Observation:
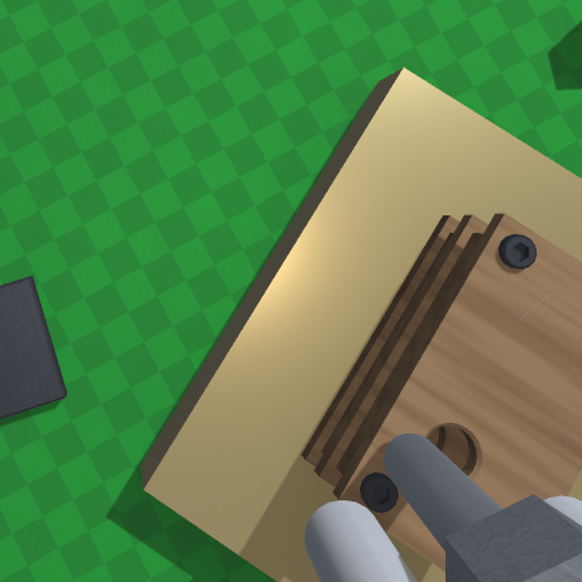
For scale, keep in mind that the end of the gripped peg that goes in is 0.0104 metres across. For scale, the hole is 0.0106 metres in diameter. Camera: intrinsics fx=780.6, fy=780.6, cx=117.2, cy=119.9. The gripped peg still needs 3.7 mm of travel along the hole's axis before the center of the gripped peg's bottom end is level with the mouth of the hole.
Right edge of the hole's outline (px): (478, 455)
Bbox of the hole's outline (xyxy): [424, 426, 478, 484]
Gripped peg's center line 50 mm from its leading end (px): (518, 580)
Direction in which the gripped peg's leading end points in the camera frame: [0.10, 0.13, 0.99]
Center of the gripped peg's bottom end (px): (412, 461)

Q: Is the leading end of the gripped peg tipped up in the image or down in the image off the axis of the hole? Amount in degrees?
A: Up, 0.2°
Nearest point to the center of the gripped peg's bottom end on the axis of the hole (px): (459, 460)

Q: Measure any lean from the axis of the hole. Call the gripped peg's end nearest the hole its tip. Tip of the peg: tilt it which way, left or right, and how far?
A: 6.4° to the left

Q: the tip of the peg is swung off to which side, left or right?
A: right
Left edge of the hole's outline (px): (423, 455)
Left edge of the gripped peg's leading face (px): (383, 461)
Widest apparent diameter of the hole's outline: 58 px
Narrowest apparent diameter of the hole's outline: 53 px
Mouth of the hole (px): (451, 455)
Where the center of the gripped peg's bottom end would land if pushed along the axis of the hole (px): (404, 456)
